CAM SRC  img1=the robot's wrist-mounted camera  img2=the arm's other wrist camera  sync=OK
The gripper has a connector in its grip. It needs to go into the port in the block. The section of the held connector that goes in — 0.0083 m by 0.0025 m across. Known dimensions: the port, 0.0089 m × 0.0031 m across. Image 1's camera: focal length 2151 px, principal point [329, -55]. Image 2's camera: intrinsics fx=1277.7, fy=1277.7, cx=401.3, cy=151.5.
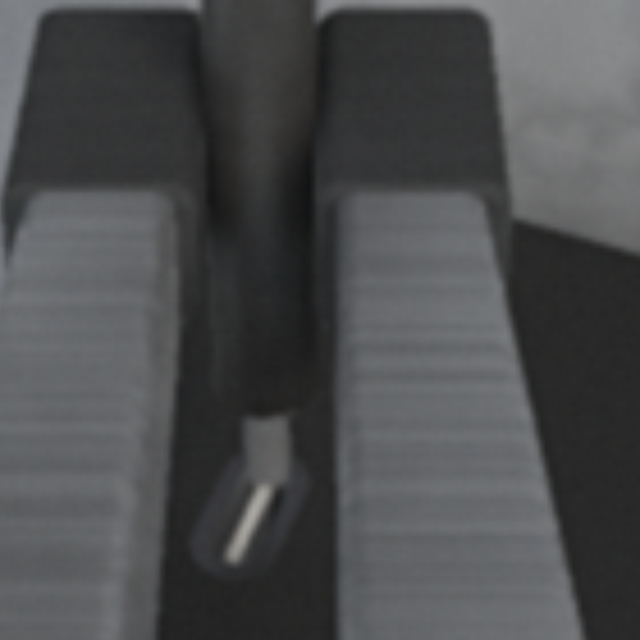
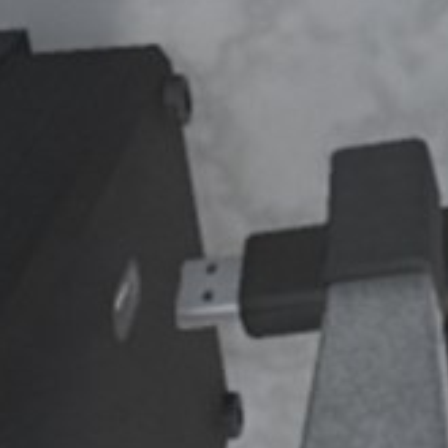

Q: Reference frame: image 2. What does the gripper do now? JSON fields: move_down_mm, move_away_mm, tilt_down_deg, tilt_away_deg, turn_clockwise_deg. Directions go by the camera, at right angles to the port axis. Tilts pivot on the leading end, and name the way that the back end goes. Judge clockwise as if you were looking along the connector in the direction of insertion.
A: {"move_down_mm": 0.1, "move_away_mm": -0.9, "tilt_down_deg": 4, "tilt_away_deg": 5, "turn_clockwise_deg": 18}
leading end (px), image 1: [269, 439]
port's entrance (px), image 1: [250, 512]
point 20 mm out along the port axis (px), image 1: [281, 256]
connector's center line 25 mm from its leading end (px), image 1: [262, 96]
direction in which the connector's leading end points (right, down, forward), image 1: [0.00, 0.85, 0.52]
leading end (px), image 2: [181, 294]
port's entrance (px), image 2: [126, 299]
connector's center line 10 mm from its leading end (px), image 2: [277, 282]
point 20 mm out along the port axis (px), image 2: [322, 286]
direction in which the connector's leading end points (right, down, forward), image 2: [-0.98, 0.14, 0.13]
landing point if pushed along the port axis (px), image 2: [129, 298]
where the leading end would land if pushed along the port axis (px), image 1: [260, 505]
